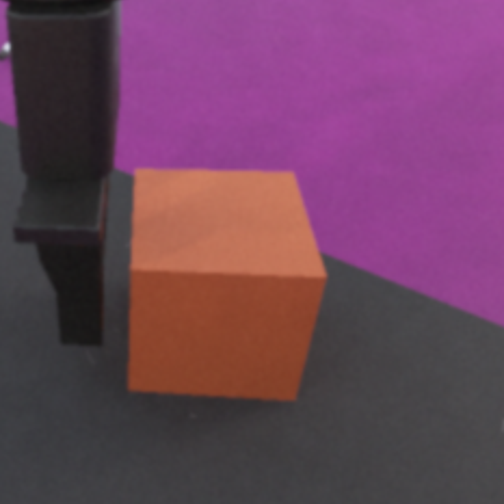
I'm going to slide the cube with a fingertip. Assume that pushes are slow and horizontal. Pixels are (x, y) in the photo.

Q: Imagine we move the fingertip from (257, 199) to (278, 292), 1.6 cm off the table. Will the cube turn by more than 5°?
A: Yes
